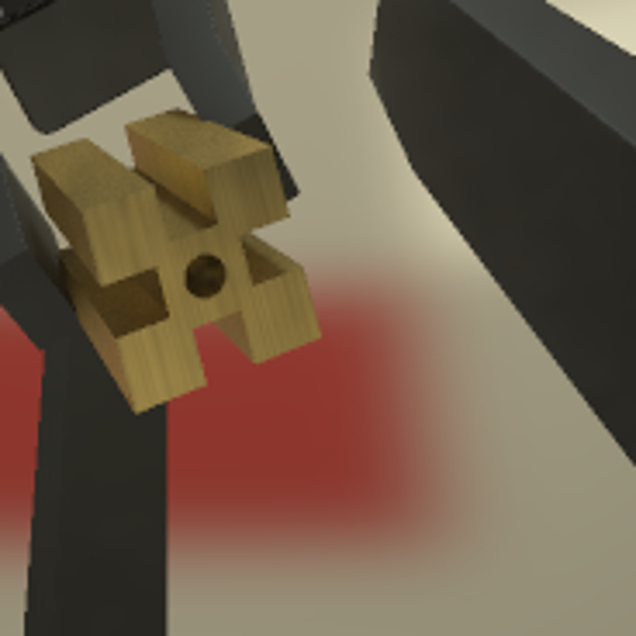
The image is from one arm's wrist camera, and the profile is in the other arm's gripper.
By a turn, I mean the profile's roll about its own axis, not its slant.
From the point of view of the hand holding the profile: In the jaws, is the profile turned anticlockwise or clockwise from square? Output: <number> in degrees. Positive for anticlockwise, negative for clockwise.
15
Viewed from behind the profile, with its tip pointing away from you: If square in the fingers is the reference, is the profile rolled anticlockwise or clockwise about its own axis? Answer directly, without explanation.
Anticlockwise
